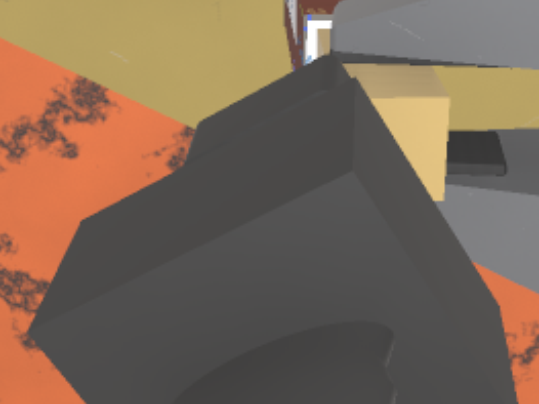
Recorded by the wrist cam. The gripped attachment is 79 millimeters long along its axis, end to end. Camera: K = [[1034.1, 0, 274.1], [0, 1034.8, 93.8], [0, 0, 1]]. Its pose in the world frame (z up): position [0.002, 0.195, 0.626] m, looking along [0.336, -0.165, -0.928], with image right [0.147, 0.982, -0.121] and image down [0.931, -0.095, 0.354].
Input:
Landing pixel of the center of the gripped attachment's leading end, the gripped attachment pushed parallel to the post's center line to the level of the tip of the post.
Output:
(299, 122)
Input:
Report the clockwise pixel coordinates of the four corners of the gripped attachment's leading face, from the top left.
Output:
(191, 124), (333, 48), (416, 180), (277, 247)
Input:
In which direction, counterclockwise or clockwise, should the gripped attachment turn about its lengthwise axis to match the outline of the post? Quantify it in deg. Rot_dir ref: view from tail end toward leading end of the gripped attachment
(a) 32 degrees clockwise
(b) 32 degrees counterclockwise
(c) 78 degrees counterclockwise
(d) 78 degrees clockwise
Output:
a
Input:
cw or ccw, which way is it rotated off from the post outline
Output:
ccw
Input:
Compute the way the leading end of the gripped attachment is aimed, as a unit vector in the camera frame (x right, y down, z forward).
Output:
[0.08, -0.41, 0.91]
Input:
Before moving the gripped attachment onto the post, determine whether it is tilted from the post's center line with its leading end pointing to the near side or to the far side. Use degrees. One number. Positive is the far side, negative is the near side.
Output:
-3
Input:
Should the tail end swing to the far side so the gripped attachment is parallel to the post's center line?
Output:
No
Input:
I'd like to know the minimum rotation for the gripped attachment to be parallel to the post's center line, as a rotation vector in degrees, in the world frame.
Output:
[-8, -4, 1]
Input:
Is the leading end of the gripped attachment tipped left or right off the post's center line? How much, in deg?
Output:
8 degrees right
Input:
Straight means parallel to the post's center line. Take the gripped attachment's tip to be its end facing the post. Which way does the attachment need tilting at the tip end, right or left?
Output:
Left
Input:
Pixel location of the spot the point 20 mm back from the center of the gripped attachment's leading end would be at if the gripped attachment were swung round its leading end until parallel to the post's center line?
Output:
(315, 219)
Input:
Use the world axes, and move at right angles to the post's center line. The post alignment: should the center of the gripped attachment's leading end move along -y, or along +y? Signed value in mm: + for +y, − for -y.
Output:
12.5
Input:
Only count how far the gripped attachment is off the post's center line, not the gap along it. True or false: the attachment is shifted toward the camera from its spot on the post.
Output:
True
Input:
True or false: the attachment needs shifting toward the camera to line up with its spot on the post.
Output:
False
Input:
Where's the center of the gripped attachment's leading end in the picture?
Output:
(304, 152)
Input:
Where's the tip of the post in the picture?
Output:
(391, 150)
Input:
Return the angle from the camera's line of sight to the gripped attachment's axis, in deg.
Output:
28
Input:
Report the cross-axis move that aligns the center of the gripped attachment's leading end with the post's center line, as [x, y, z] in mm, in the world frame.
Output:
[6.5, 12.5, -2.0]
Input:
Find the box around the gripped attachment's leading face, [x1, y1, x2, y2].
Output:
[191, 48, 416, 247]
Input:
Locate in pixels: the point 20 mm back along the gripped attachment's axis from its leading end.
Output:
(294, 232)
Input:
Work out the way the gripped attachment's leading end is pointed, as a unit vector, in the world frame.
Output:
[-0.06, -0.03, -1.00]
